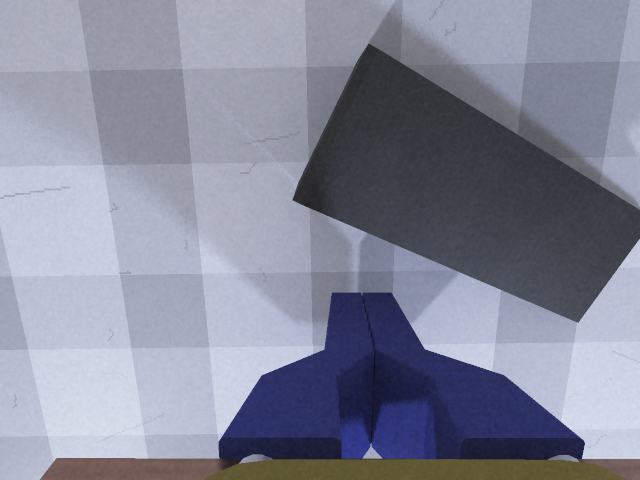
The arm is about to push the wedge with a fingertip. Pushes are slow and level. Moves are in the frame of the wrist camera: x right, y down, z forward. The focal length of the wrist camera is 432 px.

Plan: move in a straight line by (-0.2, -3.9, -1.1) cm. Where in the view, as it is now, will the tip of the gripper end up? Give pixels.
(354, 170)

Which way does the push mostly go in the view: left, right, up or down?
up

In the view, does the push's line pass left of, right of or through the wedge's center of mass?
Left of it

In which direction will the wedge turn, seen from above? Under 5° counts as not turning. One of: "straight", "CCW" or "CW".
CW

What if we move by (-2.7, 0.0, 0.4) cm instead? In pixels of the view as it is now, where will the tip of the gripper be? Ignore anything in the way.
(256, 330)

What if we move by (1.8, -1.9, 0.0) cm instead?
(432, 258)

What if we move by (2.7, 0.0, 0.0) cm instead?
(469, 332)

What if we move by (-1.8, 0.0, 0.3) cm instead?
(288, 331)
